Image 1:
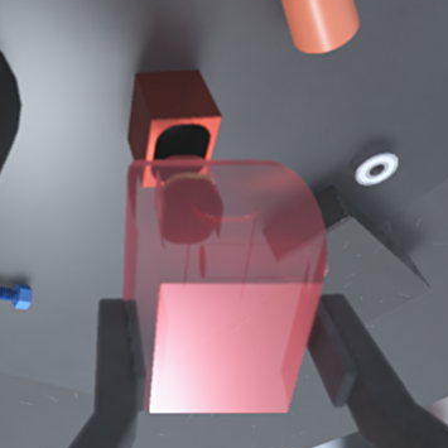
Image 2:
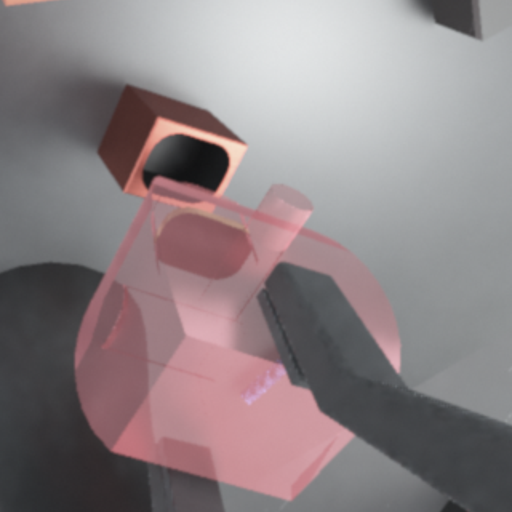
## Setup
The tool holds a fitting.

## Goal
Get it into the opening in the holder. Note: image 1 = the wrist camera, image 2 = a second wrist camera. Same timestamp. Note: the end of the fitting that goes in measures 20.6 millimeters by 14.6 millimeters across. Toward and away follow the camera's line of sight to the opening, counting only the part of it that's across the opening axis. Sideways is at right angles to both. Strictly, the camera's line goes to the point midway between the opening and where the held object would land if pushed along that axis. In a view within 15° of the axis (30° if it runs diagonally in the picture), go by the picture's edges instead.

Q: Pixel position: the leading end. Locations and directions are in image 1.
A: x=180, y=186
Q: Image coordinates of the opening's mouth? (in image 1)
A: x=180, y=154
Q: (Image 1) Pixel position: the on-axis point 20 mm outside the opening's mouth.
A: x=197, y=200
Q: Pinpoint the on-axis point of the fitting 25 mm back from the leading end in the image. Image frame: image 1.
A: x=195, y=237
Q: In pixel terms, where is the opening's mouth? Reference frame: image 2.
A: x=186, y=169
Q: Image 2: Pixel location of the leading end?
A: x=195, y=214
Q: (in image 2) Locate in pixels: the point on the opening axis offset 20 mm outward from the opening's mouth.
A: x=219, y=206
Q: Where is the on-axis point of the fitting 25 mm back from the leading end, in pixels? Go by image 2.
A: x=210, y=279
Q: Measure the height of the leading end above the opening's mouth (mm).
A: 17
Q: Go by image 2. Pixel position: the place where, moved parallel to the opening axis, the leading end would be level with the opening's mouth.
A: x=169, y=182
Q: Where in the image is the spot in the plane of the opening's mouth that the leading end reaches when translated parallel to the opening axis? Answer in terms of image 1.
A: x=166, y=148
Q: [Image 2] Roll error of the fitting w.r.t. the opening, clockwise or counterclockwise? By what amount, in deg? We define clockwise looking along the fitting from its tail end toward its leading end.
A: 1.8° counterclockwise
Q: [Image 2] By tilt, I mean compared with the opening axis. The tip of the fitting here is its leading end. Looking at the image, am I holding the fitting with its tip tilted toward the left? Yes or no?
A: No
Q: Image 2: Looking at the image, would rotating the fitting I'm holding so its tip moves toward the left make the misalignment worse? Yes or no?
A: No
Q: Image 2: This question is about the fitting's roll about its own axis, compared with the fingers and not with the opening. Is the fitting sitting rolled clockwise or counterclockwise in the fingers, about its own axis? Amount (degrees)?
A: 0.1° clockwise
